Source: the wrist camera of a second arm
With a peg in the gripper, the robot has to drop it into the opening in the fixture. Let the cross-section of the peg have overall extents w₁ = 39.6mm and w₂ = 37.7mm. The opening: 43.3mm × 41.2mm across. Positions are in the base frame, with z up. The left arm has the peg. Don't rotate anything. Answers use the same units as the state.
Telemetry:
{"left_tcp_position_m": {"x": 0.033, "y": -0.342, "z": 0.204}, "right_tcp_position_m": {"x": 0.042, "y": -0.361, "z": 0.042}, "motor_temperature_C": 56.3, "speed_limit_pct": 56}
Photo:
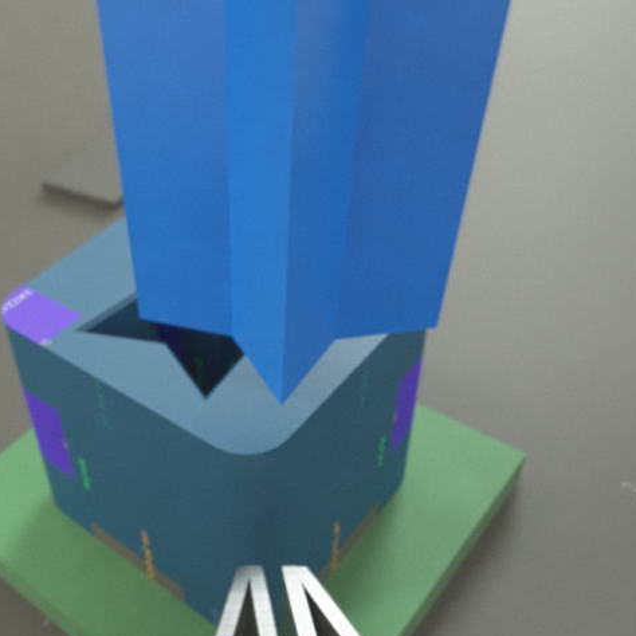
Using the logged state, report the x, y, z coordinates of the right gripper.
{"x": 0.042, "y": -0.361, "z": 0.042}
